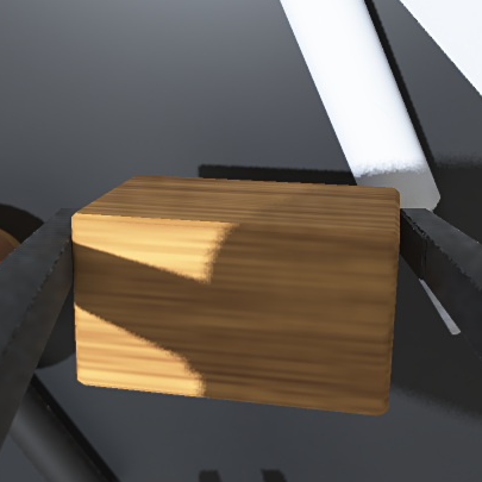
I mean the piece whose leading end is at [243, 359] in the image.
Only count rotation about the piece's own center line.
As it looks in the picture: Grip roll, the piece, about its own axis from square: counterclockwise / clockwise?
Clockwise
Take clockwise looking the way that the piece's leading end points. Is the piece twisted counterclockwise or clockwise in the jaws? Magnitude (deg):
12.8° clockwise
